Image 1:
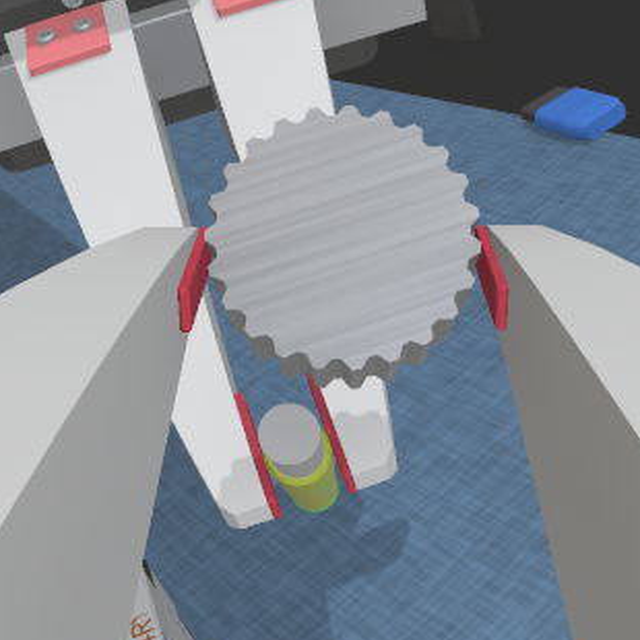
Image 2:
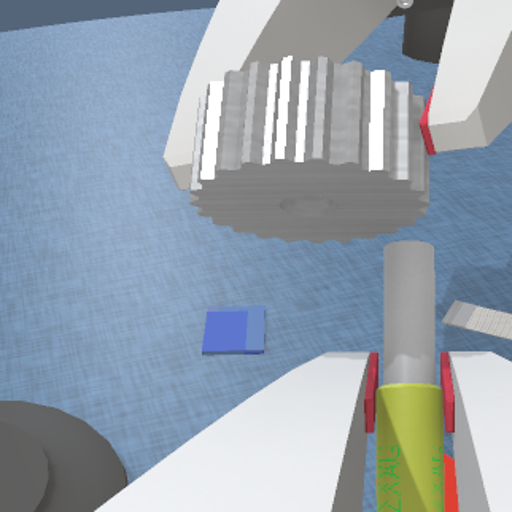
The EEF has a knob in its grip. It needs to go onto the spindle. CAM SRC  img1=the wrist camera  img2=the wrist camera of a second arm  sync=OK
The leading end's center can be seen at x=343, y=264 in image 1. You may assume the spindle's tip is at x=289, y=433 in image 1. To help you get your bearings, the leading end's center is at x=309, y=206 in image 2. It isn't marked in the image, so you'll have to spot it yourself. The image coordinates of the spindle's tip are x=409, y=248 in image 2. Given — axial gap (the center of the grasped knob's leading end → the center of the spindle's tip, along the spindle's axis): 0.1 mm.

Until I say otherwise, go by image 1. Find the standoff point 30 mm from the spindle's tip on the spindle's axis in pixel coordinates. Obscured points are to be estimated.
x=273, y=399

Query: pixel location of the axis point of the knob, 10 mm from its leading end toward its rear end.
x=343, y=242

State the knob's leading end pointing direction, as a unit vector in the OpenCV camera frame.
[-0.07, 0.35, 0.93]

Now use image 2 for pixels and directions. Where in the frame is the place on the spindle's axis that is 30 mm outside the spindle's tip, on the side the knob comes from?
x=410, y=81

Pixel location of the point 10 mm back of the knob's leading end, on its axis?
x=312, y=140

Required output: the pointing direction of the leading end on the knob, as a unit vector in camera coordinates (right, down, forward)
[0.02, 0.97, -0.23]

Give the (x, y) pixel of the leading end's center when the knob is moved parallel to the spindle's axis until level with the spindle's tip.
x=309, y=207

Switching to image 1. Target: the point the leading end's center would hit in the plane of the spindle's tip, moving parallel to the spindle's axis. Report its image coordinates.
x=343, y=264

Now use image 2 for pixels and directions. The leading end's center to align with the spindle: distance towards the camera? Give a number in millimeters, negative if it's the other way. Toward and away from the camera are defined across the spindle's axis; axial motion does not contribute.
-17.9

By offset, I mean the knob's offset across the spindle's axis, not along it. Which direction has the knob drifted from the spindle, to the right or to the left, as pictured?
It has drifted to the left.
